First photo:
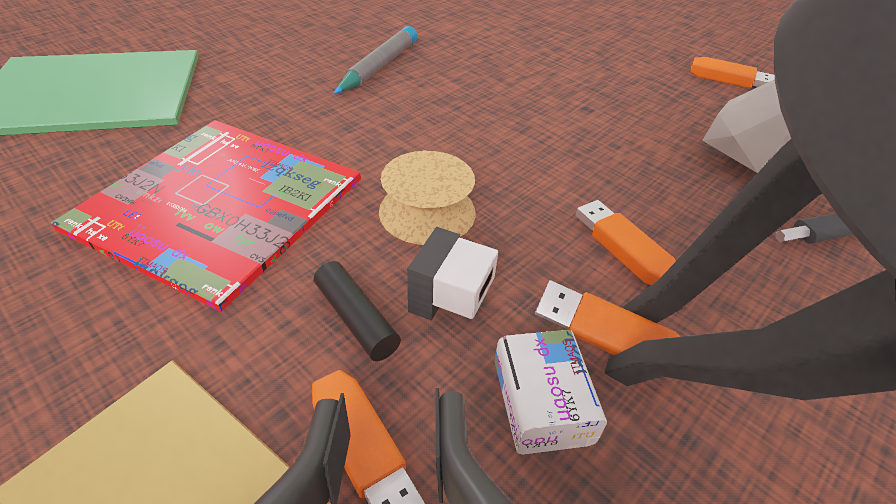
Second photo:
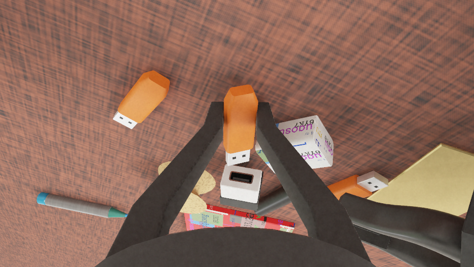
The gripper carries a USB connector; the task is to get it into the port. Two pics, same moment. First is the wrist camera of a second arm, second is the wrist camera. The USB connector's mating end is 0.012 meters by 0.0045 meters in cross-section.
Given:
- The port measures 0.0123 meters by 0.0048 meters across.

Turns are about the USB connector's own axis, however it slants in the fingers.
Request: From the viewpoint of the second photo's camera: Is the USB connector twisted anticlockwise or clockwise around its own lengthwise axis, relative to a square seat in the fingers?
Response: Anticlockwise

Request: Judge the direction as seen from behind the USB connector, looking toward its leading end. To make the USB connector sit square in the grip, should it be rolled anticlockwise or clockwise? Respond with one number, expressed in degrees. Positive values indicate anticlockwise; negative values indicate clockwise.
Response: -19

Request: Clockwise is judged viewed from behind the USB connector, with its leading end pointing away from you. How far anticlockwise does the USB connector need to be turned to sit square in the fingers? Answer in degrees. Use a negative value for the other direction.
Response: -19

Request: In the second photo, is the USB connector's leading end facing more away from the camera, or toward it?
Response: Away

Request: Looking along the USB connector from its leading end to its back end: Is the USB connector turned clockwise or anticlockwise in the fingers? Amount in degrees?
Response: 19° clockwise
